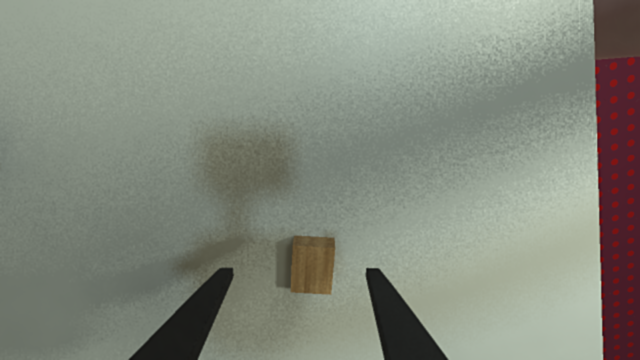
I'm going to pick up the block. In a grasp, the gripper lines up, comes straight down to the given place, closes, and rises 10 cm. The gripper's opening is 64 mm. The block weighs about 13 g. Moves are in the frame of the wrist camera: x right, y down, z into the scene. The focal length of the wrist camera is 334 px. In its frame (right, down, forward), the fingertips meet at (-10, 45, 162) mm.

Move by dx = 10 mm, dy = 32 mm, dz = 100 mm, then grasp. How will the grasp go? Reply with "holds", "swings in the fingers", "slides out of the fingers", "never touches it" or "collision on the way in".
holds
